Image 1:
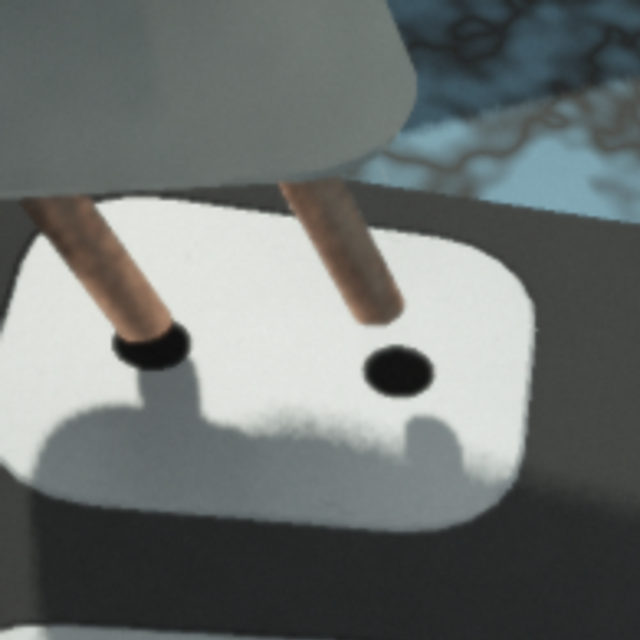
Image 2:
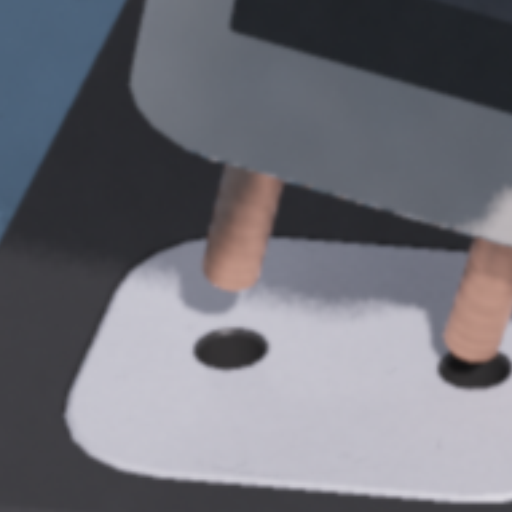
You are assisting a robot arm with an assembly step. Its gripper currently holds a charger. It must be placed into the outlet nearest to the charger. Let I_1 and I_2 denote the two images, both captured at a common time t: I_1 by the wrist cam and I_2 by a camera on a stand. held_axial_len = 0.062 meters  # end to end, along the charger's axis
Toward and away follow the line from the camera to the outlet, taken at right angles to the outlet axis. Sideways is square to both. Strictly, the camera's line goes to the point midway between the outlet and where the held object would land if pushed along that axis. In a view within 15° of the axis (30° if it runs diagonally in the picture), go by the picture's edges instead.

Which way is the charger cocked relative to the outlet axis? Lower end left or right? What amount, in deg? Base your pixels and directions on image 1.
11° right

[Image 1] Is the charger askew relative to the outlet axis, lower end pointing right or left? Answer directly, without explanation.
right

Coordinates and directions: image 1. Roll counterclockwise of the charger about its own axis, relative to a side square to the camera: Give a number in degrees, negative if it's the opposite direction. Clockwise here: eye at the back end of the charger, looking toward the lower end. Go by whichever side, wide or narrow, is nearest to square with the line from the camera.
-31

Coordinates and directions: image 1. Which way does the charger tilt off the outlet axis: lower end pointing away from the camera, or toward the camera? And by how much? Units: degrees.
13° toward

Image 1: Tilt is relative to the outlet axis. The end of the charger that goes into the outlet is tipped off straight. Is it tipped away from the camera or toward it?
toward

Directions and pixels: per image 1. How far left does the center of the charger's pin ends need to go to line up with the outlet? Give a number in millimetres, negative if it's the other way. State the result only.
0.0
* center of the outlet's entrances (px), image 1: [278, 357]
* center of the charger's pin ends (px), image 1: [265, 320]
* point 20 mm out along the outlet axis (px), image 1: [210, 169]
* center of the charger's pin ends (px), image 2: [350, 310]
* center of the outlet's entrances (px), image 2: [352, 358]
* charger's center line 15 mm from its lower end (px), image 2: [391, 165]
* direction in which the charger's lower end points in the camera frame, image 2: [-0.27, 0.71, 0.65]
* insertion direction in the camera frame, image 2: [-0.02, 0.84, 0.55]
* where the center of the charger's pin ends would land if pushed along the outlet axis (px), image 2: [352, 358]
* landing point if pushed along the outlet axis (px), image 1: [279, 357]
